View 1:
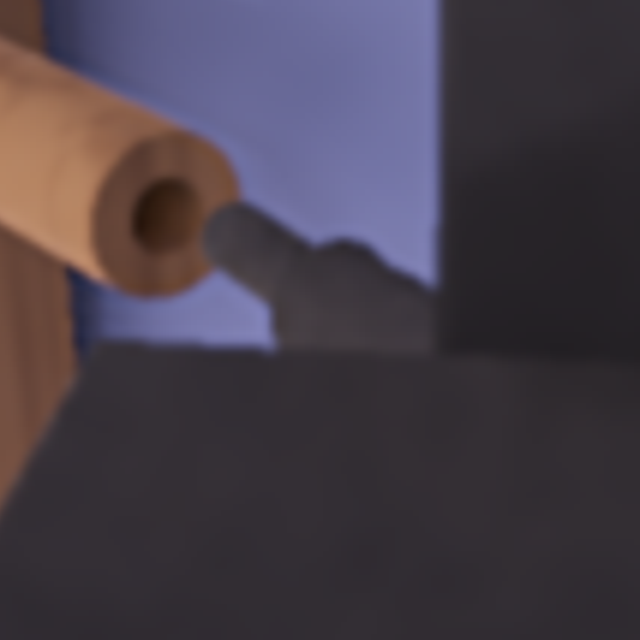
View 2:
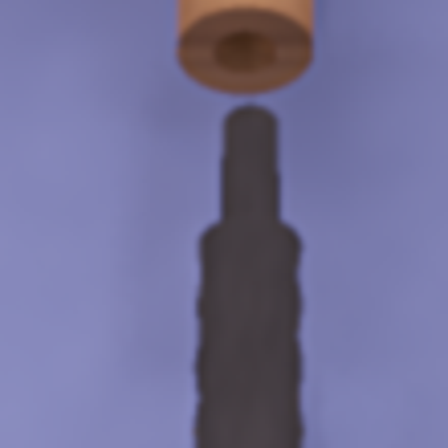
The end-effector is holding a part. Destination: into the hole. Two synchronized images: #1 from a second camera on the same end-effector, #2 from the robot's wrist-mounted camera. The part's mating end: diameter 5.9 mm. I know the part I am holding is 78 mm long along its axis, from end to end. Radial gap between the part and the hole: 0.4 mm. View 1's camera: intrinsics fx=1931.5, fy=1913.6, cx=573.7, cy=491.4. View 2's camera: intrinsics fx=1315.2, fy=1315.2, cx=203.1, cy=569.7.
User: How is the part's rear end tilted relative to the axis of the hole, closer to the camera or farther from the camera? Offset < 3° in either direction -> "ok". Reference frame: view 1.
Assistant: Closer

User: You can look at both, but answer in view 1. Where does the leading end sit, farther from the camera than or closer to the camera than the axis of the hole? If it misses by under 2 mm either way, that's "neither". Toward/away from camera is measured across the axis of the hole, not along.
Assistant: neither

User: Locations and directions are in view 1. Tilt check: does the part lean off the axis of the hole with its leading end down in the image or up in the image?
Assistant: Up

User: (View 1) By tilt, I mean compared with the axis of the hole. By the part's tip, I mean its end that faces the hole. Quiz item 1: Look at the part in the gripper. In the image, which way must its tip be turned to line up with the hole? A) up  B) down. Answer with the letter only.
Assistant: B
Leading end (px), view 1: (233, 235)
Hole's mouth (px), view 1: (167, 217)
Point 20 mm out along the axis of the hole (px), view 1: (320, 298)
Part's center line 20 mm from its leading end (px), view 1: (368, 330)
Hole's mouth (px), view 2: (245, 53)
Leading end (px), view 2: (250, 123)
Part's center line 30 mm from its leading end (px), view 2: (248, 382)
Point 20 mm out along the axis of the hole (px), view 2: (244, 229)
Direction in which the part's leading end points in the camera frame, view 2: [0.02, -0.92, 0.38]
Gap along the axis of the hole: 0.0075 m
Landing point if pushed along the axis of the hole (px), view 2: (250, 60)
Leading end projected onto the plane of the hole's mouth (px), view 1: (179, 207)

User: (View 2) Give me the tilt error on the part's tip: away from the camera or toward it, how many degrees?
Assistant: Away from the camera, 7°

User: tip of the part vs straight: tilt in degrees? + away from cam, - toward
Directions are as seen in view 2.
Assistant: +7°
